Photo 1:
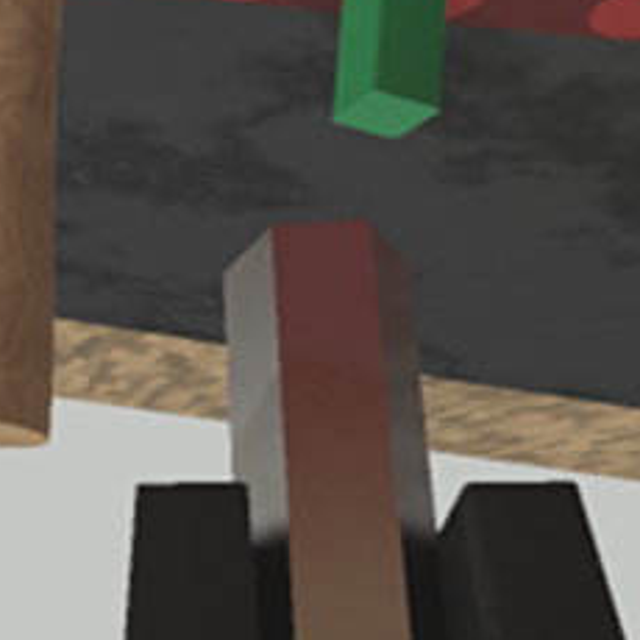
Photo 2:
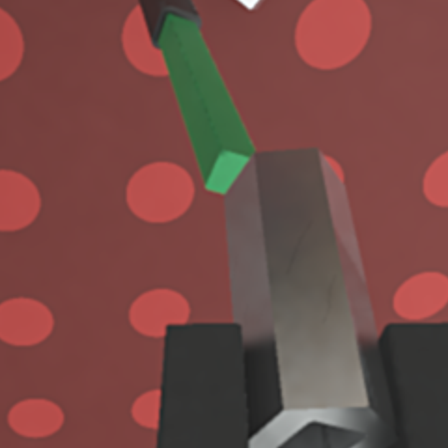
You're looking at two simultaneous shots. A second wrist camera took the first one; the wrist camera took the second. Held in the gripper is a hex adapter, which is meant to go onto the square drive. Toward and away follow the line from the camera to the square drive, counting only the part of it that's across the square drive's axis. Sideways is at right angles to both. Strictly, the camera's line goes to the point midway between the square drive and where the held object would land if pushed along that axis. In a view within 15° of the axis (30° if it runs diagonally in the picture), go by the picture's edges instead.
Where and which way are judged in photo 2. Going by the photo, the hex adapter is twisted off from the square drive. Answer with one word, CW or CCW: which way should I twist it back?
CCW
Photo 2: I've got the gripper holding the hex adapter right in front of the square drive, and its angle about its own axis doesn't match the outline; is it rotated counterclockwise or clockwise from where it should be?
It's rotated 4° clockwise from where it should be.
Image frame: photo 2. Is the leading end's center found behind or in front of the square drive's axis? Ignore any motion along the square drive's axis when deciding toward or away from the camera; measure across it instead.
in front
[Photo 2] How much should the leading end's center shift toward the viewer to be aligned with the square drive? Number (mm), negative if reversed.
-2.0
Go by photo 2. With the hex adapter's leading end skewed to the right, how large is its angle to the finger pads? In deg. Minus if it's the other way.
0
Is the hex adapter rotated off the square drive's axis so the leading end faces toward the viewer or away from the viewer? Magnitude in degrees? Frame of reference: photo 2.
10° toward
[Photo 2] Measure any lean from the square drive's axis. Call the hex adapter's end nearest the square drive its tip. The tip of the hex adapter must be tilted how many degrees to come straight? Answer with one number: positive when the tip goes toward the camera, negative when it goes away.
-10°
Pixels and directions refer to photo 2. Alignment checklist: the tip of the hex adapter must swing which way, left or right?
left
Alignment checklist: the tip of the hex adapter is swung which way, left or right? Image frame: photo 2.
right
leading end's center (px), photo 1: (314, 265)
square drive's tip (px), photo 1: (384, 115)
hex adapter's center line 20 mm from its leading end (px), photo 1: (331, 487)
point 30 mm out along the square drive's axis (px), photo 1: (354, 476)
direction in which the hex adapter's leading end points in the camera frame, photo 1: [0.00, -0.93, 0.37]
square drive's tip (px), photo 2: (233, 175)
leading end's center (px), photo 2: (283, 188)
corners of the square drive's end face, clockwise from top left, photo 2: (221, 149), (262, 161), (244, 199), (204, 188)
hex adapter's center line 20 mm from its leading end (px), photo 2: (301, 312)
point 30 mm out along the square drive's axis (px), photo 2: (283, 301)
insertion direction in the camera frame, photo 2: [-0.10, -0.62, 0.78]
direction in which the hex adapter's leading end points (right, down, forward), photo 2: [0.01, -0.79, 0.61]
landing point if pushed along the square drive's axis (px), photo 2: (263, 147)
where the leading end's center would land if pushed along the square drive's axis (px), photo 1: (326, 132)
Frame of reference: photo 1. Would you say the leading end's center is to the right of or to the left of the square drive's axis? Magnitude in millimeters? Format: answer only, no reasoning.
4.6 mm left
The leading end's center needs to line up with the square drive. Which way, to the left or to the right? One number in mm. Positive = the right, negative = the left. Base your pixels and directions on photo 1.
4.6
